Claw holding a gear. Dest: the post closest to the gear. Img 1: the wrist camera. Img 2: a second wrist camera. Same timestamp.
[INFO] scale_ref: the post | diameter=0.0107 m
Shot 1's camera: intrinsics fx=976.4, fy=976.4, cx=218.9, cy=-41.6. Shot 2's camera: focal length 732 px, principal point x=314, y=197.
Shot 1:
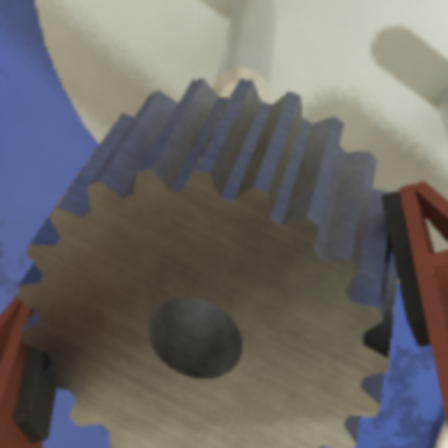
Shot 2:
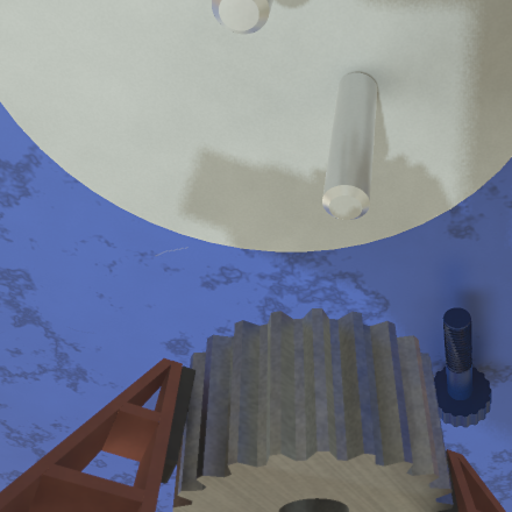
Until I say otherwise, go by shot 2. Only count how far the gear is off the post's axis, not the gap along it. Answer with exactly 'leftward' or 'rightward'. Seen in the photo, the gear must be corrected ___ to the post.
rightward
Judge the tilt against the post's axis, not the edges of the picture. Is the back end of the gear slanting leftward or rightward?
It slants rightward.
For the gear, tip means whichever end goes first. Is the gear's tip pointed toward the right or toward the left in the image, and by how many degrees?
Toward the left, 8°
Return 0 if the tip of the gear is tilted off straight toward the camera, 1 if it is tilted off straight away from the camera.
0
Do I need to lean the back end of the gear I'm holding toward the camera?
Yes.
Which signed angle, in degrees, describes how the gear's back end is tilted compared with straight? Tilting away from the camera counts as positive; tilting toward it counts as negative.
+4°
